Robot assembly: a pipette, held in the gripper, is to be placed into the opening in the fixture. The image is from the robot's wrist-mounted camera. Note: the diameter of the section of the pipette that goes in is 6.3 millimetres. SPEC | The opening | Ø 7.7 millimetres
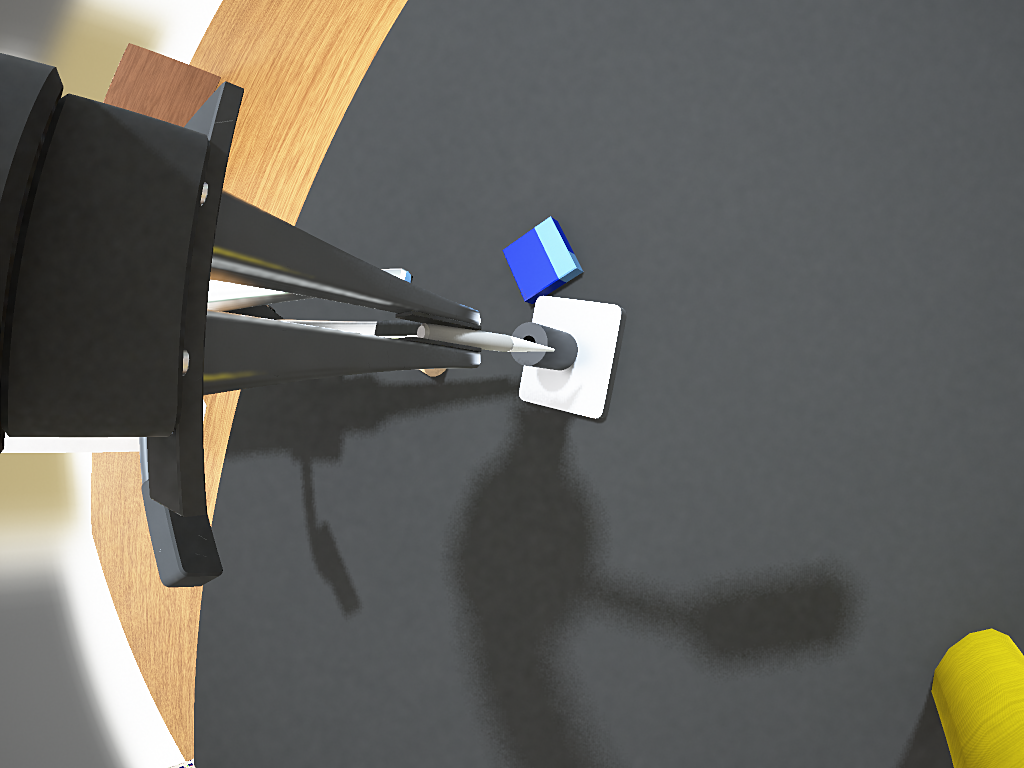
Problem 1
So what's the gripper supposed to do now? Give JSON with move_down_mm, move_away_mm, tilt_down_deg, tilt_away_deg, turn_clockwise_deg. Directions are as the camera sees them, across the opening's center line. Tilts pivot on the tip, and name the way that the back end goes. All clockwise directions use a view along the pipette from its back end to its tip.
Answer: {"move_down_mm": -0.3, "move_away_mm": 17.2, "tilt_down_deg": -3, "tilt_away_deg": -10, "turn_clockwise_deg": 0}
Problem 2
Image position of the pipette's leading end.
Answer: [553, 350]
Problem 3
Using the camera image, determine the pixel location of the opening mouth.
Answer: [528, 343]
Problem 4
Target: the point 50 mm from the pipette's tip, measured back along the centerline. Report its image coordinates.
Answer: [465, 338]
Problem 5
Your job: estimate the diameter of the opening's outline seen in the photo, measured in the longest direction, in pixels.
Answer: 17 px
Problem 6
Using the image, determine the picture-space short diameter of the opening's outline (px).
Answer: 14 px
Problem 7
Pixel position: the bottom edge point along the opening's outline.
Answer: [526, 352]
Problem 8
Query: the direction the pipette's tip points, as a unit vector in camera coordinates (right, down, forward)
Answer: [0.68, 0.03, 0.73]
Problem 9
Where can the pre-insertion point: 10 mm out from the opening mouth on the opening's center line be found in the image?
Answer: [516, 341]
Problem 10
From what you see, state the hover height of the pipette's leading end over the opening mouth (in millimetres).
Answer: 7 mm
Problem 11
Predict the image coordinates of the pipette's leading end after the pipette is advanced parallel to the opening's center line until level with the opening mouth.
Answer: [560, 351]
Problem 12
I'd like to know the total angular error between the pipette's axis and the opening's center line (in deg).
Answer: 11 degrees
